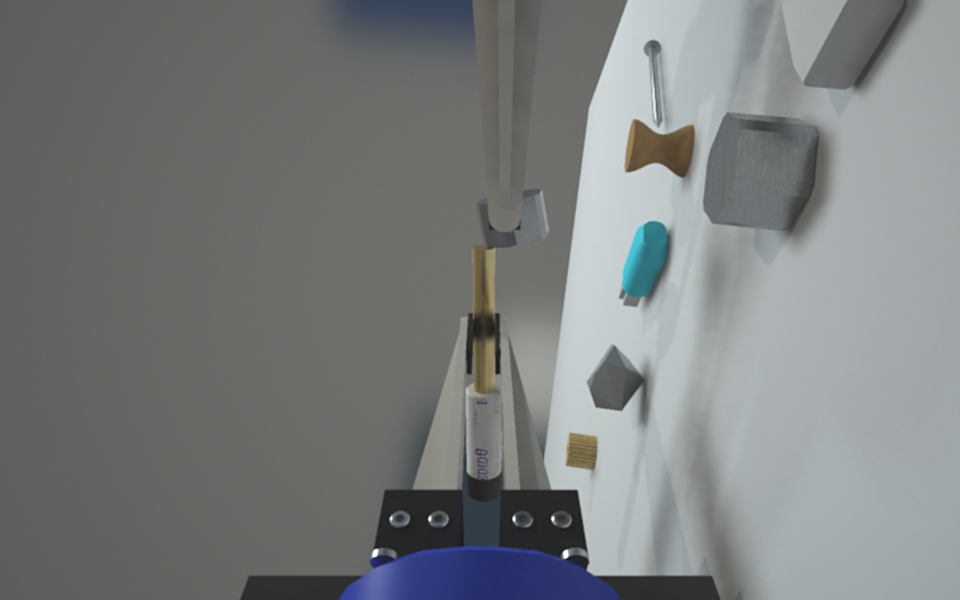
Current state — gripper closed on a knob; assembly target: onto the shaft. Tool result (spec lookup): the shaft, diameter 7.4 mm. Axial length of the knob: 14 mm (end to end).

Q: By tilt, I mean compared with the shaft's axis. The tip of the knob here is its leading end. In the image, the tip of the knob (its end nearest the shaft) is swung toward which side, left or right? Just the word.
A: right
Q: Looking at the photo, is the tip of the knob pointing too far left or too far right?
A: It's pointing too far right.
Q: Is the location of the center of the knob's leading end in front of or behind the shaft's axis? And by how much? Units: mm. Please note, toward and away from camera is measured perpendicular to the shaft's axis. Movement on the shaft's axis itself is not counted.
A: 1.0 mm behind
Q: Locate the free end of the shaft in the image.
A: [483, 247]
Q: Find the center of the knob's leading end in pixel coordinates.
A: [516, 238]
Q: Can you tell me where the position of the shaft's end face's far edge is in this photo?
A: [484, 244]
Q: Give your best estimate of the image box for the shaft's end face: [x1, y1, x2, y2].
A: [472, 244, 494, 250]
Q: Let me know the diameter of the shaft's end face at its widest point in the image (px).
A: 22
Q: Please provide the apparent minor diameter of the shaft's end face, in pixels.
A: 5
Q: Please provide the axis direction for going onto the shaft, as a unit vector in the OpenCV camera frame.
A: [0.00, 0.95, 0.31]
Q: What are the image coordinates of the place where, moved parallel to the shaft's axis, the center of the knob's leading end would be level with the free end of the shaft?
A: [516, 246]
